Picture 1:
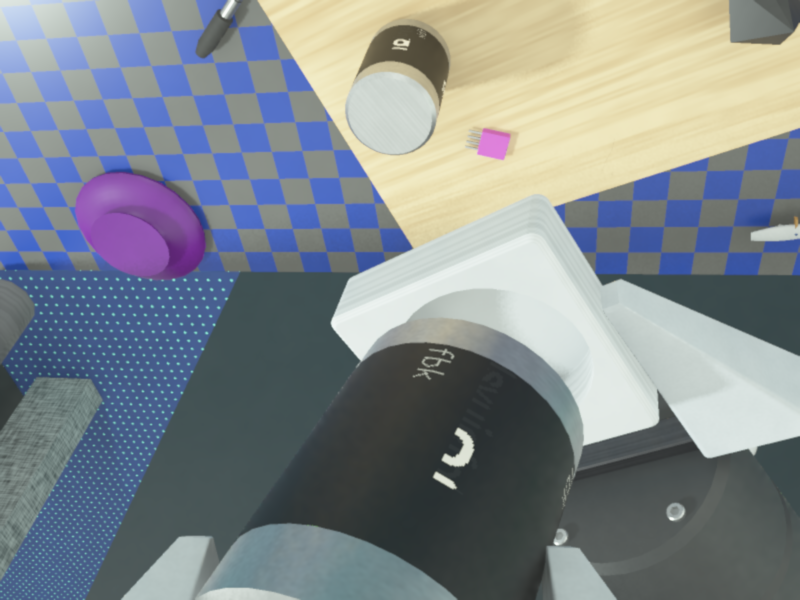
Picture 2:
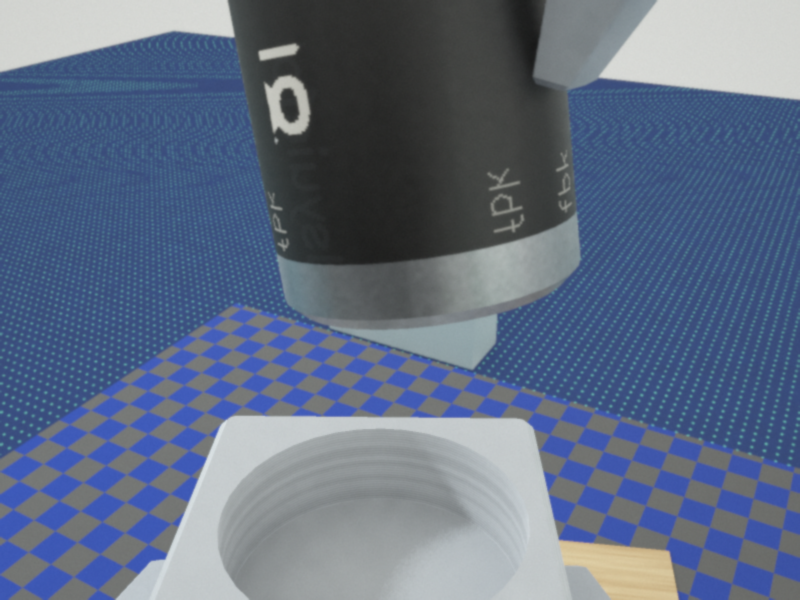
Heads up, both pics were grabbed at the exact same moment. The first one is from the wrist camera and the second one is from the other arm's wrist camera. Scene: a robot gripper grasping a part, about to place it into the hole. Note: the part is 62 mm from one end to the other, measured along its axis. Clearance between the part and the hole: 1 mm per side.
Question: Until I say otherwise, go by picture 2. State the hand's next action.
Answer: Swing the part's rear end 8 degrees to the right and 8 degrees nearer to the camera, pivoting on its leading end. Move the part 9 mm to the left and 16 mm nearer to the camera. Then slide it straight in.
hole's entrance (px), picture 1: (492, 367)
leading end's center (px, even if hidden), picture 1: (470, 407)
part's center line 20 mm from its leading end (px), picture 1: (432, 482)
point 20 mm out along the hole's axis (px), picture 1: (481, 430)
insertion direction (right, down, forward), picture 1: [0.19, -0.63, 0.76]
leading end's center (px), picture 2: (432, 284)
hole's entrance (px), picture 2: (374, 514)
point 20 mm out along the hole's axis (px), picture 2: (371, 401)
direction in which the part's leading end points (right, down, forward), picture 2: [0.14, 0.95, 0.29]
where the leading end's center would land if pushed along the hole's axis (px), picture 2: (430, 452)
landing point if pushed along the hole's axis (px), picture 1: (488, 306)
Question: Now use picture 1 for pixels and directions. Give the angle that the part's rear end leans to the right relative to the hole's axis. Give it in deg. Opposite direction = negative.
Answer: -11
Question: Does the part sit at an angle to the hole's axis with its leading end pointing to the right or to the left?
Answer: right
